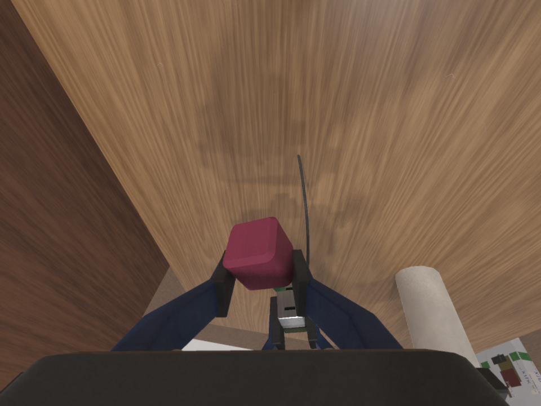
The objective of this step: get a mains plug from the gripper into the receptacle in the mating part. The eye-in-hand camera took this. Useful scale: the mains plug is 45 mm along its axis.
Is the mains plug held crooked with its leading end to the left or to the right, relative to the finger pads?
Right
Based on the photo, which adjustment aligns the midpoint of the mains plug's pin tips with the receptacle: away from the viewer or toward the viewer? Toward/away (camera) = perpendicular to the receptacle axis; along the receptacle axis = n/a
Toward
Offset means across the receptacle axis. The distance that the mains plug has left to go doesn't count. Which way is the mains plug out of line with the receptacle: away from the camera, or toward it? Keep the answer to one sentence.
It is out of line away from the camera.
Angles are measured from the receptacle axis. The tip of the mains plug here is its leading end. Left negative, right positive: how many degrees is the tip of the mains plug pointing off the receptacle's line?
11.3°
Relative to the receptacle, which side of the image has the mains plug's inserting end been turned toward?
Right
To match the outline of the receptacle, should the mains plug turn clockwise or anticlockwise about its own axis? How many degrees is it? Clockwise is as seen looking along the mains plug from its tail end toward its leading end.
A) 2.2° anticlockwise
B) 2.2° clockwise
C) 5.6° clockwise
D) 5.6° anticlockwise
D
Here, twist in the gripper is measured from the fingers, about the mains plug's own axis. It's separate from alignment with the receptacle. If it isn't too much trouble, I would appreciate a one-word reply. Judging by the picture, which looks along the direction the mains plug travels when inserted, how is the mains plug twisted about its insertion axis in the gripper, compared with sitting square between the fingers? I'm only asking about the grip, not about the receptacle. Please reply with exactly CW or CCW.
CW
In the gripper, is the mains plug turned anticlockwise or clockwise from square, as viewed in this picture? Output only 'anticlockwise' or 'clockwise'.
clockwise
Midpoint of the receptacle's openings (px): [289, 298]
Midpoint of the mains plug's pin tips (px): [281, 280]
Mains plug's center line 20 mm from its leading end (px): [268, 263]
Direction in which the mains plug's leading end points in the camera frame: [0.39, 0.68, 0.62]
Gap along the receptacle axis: 15.7 mm
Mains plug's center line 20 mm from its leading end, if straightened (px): [275, 262]
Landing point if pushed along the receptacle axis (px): [285, 291]
